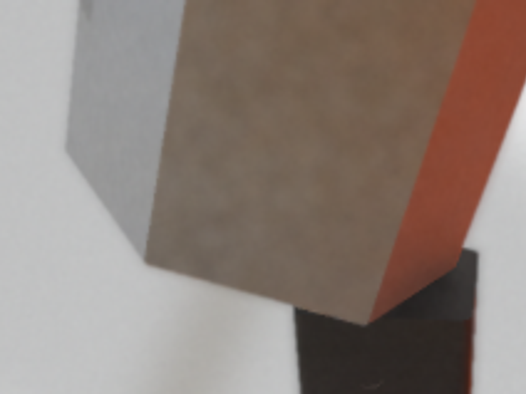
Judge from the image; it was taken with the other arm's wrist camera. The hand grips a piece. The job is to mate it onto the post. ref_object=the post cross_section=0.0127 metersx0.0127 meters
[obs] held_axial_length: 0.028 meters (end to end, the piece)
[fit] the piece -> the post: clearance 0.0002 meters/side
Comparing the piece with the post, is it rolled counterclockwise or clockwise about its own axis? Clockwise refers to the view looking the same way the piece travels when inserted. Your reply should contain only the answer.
counterclockwise

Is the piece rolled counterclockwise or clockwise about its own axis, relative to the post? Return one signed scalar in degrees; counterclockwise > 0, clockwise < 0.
9

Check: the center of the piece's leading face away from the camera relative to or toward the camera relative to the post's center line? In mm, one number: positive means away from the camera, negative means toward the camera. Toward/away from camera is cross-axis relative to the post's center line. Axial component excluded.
1

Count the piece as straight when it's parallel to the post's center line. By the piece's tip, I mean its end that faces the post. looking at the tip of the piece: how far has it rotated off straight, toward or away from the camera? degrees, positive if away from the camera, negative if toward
+4°

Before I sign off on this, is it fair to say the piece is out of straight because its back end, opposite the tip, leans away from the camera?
No

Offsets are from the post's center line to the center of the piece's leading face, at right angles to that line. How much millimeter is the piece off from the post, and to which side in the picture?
9 mm to the left

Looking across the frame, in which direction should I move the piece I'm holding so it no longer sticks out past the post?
To the right.

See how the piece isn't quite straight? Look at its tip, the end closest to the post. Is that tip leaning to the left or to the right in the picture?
Left

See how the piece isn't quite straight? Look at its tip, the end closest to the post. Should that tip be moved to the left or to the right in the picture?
Right
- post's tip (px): (390, 279)
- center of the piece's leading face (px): (268, 215)
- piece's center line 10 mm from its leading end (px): (303, 71)
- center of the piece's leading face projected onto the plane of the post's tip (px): (274, 276)
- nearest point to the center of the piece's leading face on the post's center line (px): (389, 217)
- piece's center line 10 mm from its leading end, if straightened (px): (253, 60)
